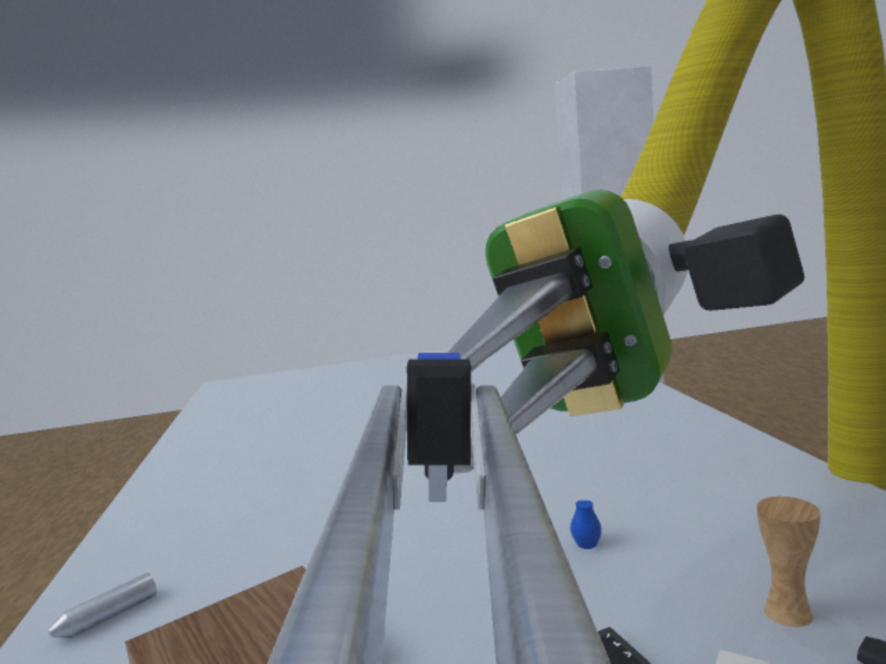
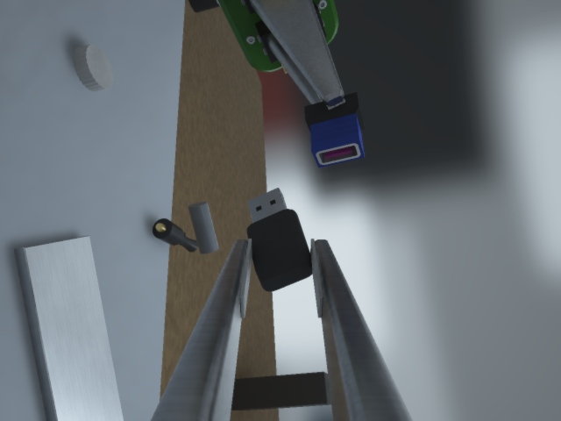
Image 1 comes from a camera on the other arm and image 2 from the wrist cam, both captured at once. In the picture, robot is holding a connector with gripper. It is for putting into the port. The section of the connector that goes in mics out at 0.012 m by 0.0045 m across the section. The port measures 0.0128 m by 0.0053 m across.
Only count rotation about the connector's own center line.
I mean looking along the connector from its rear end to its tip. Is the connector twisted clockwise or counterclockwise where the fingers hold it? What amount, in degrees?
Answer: counterclockwise, 22°
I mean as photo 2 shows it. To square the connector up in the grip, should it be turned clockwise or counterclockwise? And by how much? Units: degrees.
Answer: clockwise, 22°
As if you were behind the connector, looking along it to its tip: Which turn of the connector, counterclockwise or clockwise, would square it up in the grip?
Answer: clockwise
